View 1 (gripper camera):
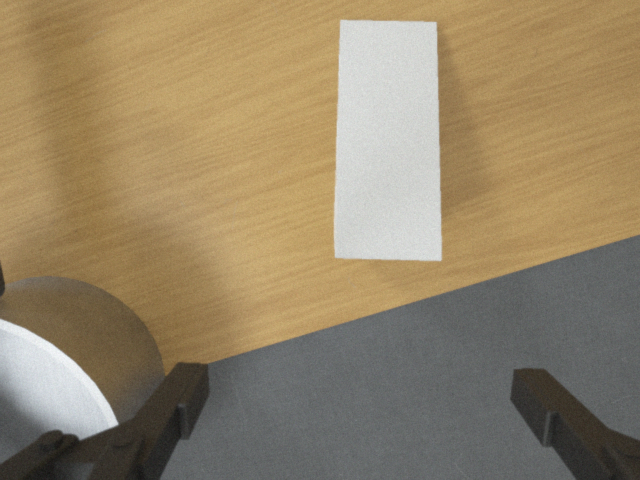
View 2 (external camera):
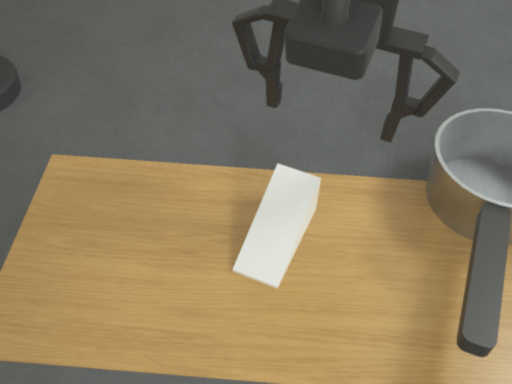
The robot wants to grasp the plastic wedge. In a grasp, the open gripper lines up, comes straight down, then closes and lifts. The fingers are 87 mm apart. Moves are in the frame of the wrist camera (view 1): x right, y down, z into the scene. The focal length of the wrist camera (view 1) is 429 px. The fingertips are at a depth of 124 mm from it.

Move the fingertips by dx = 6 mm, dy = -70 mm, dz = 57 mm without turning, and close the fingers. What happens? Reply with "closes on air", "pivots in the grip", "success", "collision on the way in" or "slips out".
success

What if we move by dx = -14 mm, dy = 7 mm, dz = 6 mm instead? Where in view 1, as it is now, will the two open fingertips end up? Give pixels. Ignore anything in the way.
(167, 395) and (454, 400)

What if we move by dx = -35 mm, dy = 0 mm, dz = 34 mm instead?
(139, 348) and (374, 352)
